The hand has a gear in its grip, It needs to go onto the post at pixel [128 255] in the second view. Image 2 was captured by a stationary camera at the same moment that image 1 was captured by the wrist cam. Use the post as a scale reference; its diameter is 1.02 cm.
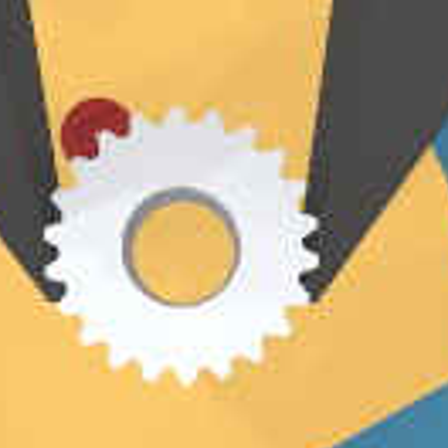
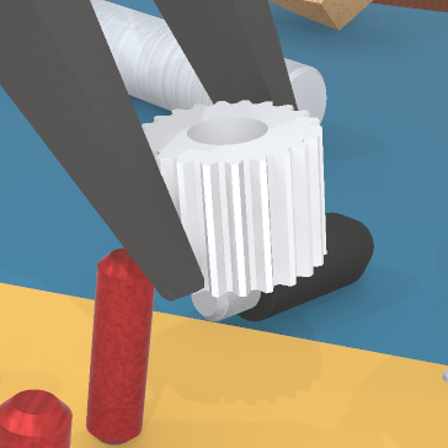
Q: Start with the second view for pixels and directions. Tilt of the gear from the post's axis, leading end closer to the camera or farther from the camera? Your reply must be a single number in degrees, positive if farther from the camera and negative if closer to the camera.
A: 1.2
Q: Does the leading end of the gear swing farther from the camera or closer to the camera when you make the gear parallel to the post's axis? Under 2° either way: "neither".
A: neither
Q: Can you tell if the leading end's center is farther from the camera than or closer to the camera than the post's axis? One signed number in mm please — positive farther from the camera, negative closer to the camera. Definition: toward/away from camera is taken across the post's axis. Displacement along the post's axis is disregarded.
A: -0.9
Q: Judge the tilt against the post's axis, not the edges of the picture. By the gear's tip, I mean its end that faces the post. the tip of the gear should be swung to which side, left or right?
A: left
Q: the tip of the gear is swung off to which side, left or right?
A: right
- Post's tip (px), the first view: (99, 137)
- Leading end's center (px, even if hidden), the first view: (183, 253)
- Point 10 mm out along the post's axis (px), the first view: (102, 136)
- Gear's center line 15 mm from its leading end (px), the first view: (182, 249)
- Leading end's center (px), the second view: (235, 254)
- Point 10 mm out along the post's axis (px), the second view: (132, 202)
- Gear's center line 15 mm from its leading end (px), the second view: (230, 172)
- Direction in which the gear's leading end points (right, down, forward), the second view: [0.08, 0.93, 0.35]
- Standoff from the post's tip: 2.7 mm
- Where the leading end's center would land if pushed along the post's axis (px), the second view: (233, 268)
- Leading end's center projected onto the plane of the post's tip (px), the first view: (181, 251)
